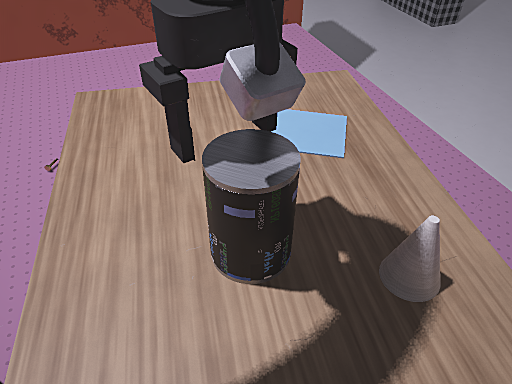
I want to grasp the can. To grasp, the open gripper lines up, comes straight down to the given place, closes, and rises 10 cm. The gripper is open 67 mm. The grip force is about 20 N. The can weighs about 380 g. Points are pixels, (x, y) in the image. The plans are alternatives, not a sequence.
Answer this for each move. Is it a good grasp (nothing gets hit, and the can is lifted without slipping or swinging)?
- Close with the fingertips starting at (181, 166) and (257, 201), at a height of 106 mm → No
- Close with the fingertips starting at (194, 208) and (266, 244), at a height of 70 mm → No
